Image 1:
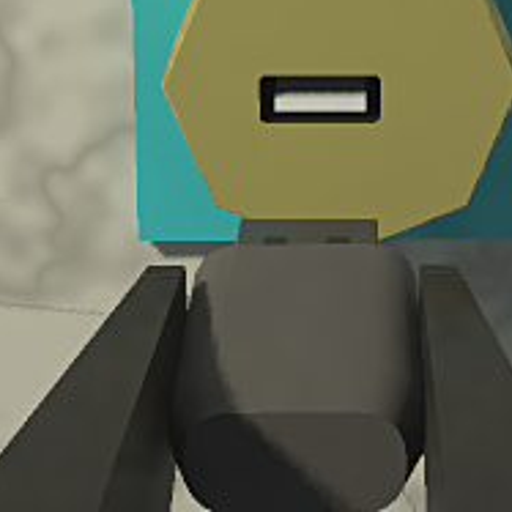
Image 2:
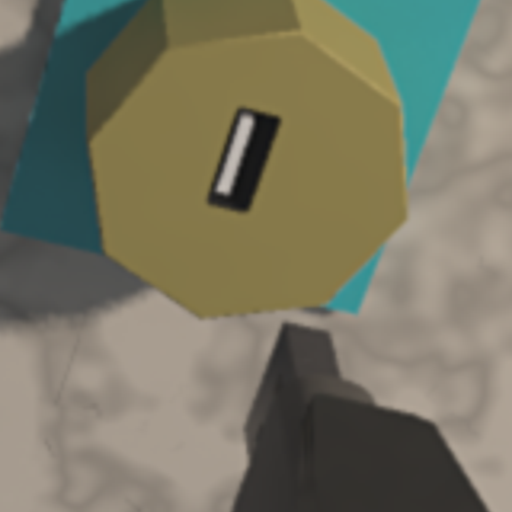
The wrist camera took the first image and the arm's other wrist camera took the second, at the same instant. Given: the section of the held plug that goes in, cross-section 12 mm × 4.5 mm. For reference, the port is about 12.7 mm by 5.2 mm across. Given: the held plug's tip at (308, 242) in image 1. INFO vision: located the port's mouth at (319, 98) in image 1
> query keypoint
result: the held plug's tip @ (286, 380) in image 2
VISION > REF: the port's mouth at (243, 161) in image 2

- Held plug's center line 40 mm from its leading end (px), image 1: (296, 443)
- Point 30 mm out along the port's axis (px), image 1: (314, 192)
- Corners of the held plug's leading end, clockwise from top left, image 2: (282, 319), (331, 330), (289, 439), (242, 429)
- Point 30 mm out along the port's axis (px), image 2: (270, 303)
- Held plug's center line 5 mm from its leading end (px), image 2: (292, 413)
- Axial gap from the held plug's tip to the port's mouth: 43.4 mm
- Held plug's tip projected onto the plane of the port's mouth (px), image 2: (243, 159)
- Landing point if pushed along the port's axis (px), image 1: (317, 99)
